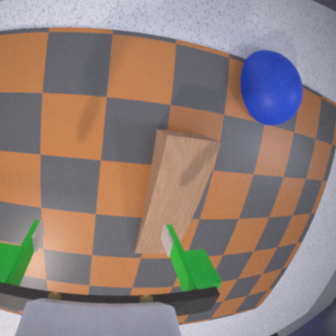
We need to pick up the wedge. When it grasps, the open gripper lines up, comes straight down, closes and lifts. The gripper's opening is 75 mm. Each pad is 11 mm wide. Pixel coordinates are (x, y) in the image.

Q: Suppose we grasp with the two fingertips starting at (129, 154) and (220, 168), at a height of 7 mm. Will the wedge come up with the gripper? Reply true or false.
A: true
